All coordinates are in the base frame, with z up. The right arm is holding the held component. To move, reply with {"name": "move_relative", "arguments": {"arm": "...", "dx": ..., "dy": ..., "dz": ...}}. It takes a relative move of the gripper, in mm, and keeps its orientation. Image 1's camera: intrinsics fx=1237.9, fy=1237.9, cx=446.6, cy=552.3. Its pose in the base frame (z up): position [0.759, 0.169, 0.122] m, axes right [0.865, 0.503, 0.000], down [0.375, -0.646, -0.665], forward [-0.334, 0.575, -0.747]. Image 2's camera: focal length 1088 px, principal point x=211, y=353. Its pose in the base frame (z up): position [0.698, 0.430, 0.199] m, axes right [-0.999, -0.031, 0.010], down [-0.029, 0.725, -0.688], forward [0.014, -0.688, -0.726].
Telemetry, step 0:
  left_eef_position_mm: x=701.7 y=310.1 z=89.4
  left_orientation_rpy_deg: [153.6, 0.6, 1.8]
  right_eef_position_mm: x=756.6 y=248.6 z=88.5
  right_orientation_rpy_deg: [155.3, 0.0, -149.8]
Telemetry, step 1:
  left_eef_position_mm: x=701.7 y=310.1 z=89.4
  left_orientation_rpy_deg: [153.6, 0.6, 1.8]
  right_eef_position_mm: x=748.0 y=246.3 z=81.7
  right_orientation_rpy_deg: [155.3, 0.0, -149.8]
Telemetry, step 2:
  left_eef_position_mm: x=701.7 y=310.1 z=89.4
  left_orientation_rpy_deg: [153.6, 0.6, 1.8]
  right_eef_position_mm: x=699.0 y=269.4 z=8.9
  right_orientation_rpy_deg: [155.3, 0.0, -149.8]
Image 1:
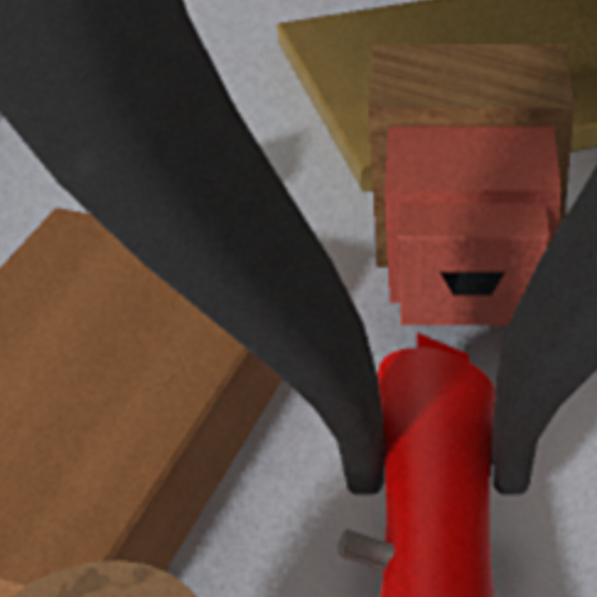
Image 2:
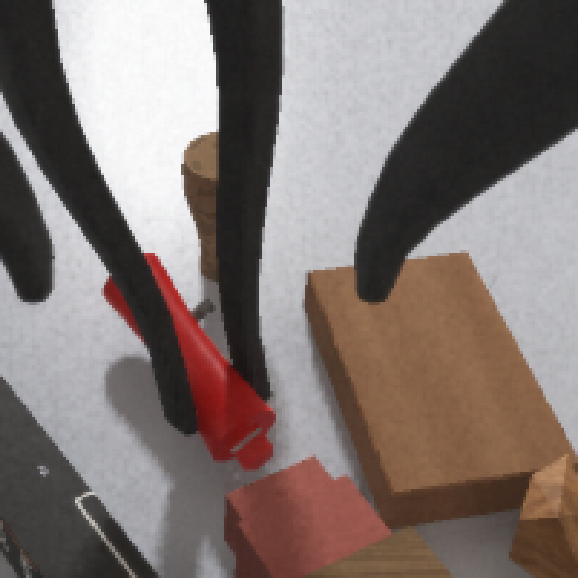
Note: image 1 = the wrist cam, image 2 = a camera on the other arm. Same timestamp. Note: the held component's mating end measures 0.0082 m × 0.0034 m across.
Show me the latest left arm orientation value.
[153.6, 0.6, 1.8]
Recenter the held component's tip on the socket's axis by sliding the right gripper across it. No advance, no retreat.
{"name": "move_relative", "arguments": {"arm": "right", "dx": 4.3, "dy": 2.5, "dz": 3.4}}
